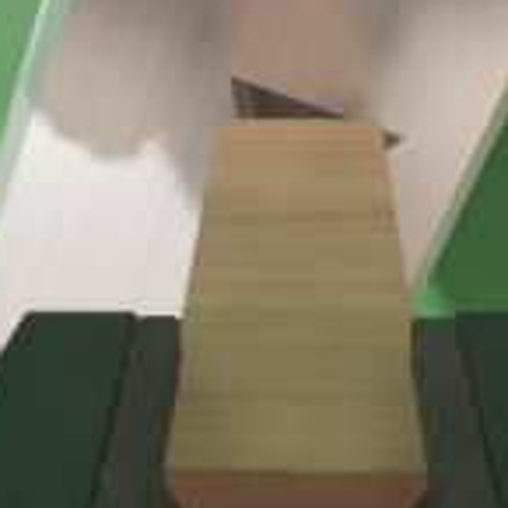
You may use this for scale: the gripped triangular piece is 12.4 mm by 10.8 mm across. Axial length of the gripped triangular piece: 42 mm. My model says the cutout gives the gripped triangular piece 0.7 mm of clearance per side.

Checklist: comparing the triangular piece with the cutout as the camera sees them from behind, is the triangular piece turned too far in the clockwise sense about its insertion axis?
No
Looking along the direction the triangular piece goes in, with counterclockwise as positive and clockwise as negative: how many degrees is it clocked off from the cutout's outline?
21°
